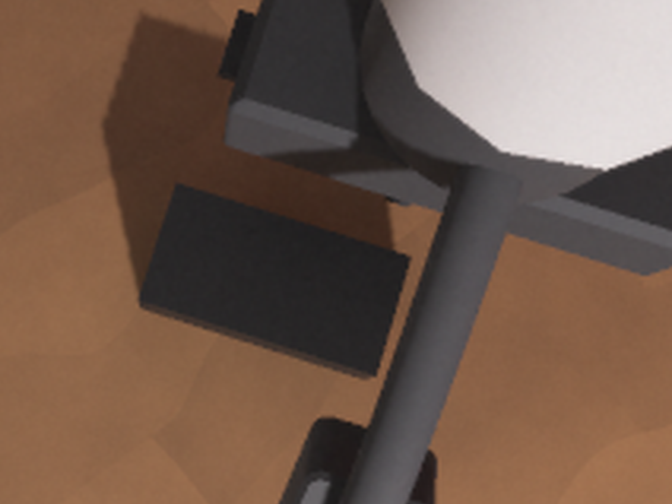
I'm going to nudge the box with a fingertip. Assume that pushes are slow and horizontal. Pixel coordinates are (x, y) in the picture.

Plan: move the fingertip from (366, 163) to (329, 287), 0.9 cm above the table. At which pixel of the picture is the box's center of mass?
(272, 283)

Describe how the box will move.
It slides, and turns clockwise by about 25° (seen from above).
